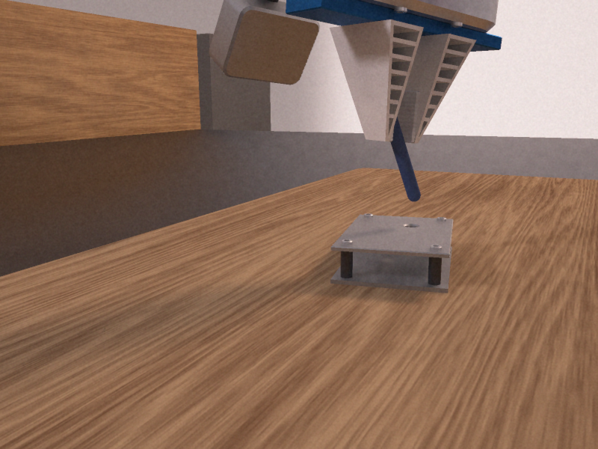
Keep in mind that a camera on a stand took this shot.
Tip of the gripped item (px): (415, 200)
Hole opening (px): (411, 225)
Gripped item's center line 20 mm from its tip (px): (403, 161)
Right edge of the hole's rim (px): (418, 225)
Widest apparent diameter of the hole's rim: 14 px
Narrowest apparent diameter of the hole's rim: 3 px
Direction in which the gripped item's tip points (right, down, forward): [0.34, 0.87, 0.36]
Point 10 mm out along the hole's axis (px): (412, 204)
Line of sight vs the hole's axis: 77.4°
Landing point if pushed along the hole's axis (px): (414, 224)

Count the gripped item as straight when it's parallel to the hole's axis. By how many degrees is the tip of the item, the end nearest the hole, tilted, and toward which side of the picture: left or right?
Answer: 17.4° to the right

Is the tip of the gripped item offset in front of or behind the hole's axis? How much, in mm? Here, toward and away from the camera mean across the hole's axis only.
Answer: Behind, 2 mm

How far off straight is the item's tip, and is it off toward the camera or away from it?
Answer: 13.6°, away from the camera

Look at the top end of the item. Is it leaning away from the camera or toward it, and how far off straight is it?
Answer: Toward the camera, 13.6 degrees
